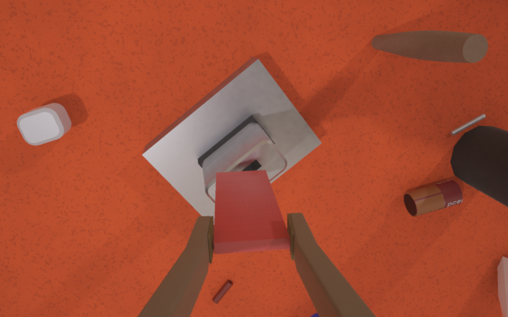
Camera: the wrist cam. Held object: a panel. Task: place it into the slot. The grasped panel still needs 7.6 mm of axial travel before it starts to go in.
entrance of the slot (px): (239, 178)
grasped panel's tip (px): (241, 174)
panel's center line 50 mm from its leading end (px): (245, 203)
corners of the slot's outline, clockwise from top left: (217, 190), (256, 159), (261, 166), (223, 196)
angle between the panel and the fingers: 4°
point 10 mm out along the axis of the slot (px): (241, 183)
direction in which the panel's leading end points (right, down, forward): [-0.08, -0.28, 0.96]
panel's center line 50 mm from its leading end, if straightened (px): (253, 206)
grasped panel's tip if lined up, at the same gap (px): (241, 182)
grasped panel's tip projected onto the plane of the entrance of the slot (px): (239, 171)
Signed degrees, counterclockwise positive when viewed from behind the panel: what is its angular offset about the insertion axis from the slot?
-36
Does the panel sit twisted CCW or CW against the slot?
It sits twisted 36° CW.
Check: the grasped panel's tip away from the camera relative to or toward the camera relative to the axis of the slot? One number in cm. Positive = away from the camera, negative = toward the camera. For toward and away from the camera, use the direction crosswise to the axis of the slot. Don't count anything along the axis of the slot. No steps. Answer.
-0.49
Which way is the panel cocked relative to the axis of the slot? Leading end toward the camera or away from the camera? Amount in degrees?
away, 3°
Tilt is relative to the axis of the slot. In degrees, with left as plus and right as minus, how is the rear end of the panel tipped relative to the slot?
+4°
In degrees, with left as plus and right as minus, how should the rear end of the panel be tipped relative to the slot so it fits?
-4°
